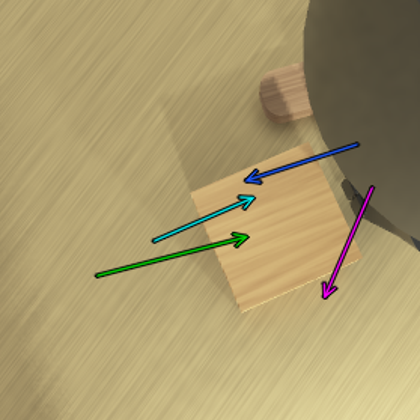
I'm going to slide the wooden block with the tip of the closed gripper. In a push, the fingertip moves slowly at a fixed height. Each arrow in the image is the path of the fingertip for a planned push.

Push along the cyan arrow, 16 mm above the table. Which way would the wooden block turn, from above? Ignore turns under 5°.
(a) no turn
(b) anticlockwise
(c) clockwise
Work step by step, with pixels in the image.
The push goes from (154, 241) to (253, 197).
In the image, it goes mostly right.
The center of mass is at (272, 232).
The push's line passes above the center of mass.
Pushing right, above the center of mass, turns it clockwise.
Answer: c
